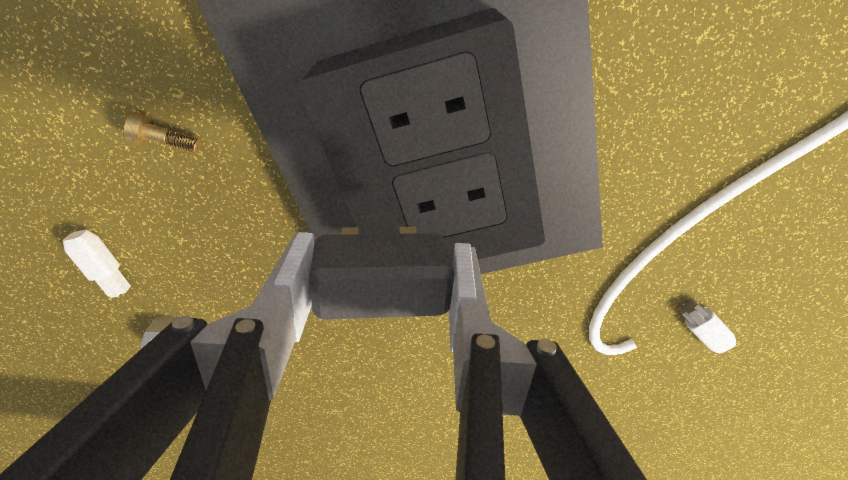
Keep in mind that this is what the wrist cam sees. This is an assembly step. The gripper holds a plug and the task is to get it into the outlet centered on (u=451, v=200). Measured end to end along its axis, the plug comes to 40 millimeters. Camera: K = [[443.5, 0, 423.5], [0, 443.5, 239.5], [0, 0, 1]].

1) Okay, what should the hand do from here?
Swing the plug's rear end 6.3° to the left, pivoting on its leading end. Turn it 19.2° anticlockwise, as seen from its rear end. Shift the plug 29.2 mm to the right and 0.9 mm toward the viewer. Then slide it straight in.

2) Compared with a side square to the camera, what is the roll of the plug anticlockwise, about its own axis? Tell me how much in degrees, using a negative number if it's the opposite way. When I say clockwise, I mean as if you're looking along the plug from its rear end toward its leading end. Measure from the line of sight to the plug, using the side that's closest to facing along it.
-4.0

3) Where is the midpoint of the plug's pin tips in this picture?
(379, 230)

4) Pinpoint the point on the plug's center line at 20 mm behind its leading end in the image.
(381, 261)

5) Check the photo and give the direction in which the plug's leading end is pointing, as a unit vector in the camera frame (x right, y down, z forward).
[-0.12, -0.55, 0.83]

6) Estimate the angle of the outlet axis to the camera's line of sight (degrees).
29.0

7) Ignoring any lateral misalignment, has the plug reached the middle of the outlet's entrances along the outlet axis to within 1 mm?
no

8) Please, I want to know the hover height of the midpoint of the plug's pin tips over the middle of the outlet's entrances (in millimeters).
22.8

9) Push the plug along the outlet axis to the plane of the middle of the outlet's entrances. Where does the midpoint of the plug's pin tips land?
(382, 202)

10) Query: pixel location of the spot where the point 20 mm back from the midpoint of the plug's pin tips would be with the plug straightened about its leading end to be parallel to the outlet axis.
(374, 261)

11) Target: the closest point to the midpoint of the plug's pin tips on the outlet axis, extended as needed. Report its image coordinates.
(454, 229)
